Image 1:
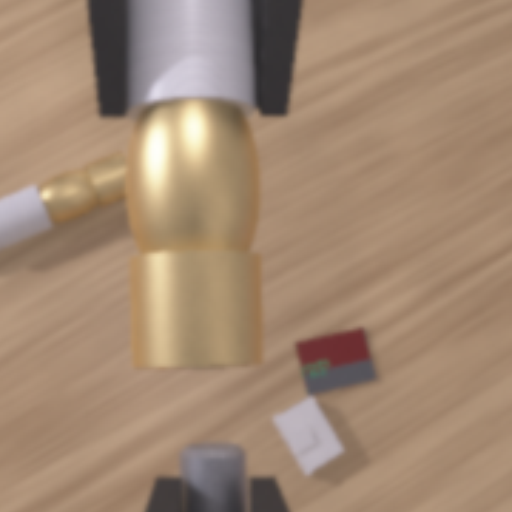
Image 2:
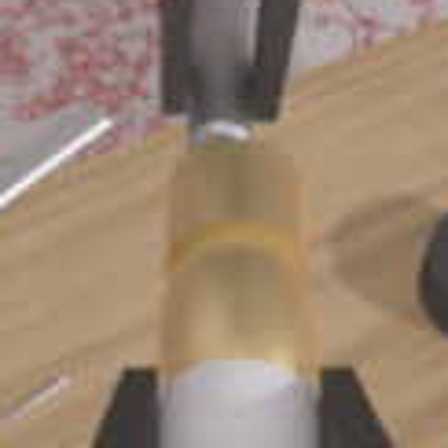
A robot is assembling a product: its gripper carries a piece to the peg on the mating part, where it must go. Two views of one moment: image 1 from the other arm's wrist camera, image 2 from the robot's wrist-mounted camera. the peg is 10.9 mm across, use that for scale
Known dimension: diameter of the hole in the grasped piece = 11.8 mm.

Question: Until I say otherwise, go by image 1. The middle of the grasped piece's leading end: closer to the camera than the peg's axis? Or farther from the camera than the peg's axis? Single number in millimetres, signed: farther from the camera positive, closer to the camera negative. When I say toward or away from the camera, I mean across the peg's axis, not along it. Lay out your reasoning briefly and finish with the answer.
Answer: Image 1: leading end at (197, 365), peg at (212, 445)
Image 2: leading end at (235, 187), peg at (219, 151)
Let g be the gap along the axis, d the offset away from image 1's camera, and s the offset to the right in image 1
s ≈ -2.0 mm
In image 1 it looks 12.5 mm out along the axis: 0.99 g + 0.14 d = 12.5
In image 2 it looks 5.3 mm out along the axis: 0.67 g + 0.74 d - 0.06 s = 5.3
Solving: g = 13.3 mm, d = -5.1 mm
=> -5.1
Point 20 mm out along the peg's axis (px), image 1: (209, 322)
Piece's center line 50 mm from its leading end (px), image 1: (189, 53)
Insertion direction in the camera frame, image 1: [0.03, 0.99, 0.11]
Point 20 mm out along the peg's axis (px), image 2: (219, 241)
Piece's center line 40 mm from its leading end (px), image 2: (238, 408)
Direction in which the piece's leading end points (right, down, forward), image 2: [-0.01, -0.74, 0.67]
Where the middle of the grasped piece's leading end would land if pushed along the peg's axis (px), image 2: (234, 129)
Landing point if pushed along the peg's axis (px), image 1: (200, 450)
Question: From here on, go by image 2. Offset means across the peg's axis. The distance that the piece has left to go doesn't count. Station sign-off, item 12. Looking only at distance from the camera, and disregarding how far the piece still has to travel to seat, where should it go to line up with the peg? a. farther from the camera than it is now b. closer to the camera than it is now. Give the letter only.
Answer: a
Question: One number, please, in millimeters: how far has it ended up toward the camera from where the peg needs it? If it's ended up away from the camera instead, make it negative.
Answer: +4.9 mm
